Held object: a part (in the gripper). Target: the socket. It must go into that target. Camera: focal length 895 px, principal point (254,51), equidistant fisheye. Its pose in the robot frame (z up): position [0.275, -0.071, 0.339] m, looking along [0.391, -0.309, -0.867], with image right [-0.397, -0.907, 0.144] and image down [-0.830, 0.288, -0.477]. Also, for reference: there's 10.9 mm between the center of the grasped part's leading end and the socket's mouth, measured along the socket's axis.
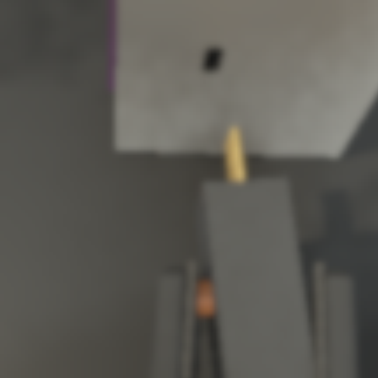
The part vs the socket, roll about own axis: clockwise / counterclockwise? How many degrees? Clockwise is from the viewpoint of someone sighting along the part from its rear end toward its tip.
Hard to tell from this view: probably between 31 deg clockwise and 4 deg counterclockwise. I'd look again from closer, or from another side.
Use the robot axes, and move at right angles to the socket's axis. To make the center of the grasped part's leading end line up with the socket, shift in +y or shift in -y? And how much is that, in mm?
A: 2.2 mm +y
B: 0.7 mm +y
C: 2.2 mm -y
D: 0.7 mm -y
A
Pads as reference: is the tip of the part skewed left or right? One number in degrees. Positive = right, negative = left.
-8
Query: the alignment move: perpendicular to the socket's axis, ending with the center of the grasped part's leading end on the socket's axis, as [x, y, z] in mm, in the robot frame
[0.9, 2.2, -0.1]
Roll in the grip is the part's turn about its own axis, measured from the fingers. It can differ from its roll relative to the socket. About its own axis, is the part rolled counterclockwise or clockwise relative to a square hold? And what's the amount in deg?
Can't tell exactly from this view: probably between 28 deg clockwise and 7 deg counterclockwise. A closer look or another angle would help.
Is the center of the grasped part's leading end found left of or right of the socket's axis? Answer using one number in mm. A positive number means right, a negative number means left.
+2.4
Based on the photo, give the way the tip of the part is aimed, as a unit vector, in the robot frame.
[0.96, -0.28, 0.00]
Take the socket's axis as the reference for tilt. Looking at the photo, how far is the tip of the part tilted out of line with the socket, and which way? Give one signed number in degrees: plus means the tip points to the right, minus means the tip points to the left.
-6°
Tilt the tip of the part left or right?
Right
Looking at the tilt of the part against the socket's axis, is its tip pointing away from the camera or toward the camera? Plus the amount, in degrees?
Toward, 1 deg
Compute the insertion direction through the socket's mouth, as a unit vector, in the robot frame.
[0.93, -0.38, 0.00]
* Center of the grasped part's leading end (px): (232,136)
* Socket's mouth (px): (212,60)
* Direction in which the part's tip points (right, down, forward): [-0.12, -0.88, 0.46]
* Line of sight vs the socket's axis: 62 deg
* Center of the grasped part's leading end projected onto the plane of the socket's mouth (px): (231,60)
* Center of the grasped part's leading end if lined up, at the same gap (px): (213,136)
